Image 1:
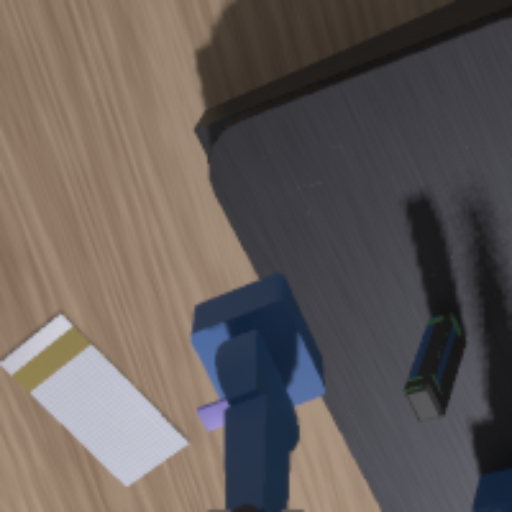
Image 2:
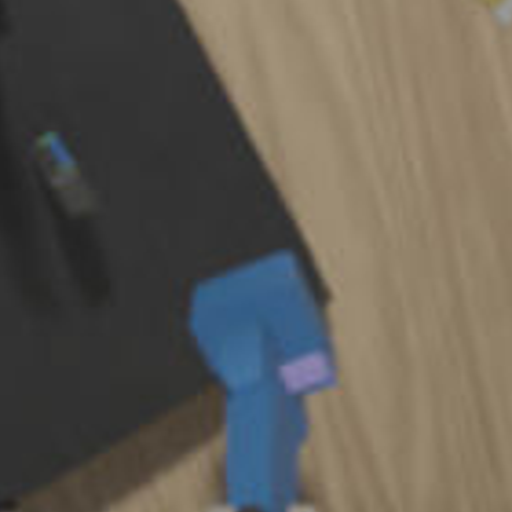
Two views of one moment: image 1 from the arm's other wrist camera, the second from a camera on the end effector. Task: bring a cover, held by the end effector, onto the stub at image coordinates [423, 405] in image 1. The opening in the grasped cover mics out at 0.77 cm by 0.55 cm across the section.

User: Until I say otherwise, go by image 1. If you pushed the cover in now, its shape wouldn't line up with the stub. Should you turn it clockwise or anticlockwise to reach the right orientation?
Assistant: Turn it anticlockwise.
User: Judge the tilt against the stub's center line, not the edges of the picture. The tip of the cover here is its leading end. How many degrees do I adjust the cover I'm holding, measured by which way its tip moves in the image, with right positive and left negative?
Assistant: 13°
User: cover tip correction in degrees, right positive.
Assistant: 13
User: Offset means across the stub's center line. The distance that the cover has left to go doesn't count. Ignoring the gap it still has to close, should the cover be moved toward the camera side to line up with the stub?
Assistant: No
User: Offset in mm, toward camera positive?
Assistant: 9.5 mm
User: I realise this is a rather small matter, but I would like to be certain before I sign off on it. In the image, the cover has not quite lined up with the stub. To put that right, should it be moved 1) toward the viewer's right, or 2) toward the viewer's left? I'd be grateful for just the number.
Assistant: 1
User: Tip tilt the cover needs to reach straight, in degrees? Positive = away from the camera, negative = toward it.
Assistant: -11°
